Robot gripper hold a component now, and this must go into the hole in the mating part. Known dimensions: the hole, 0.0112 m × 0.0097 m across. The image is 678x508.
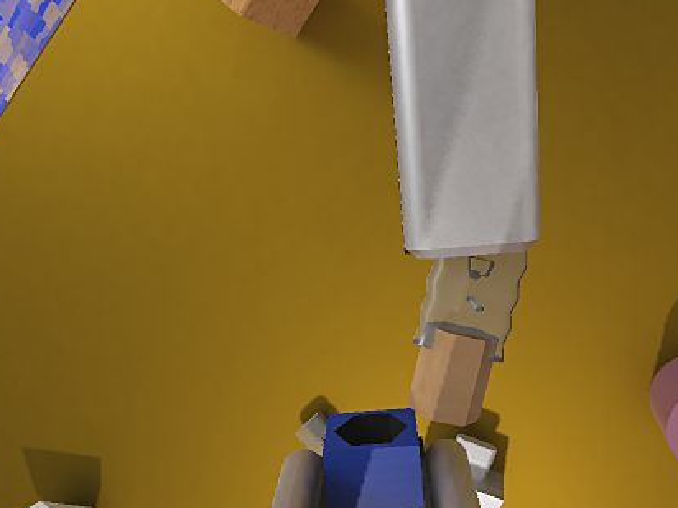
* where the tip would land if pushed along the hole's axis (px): [443, 423]
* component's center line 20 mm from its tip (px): [474, 282]
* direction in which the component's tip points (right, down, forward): [-0.21, 0.96, 0.17]
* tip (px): [442, 413]
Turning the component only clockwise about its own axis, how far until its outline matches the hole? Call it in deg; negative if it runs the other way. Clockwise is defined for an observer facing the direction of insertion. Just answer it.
-0.7
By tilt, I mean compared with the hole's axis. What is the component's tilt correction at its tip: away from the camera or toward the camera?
The tip needs 8.0° away from the camera.
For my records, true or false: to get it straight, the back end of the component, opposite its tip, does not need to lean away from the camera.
True
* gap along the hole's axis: 1.7 mm
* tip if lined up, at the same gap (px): [370, 418]
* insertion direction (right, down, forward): [0.09, 0.95, 0.30]
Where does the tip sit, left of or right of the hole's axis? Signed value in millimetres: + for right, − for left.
10.8
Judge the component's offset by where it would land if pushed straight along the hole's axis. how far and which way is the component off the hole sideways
10.8 mm right
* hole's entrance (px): [371, 428]
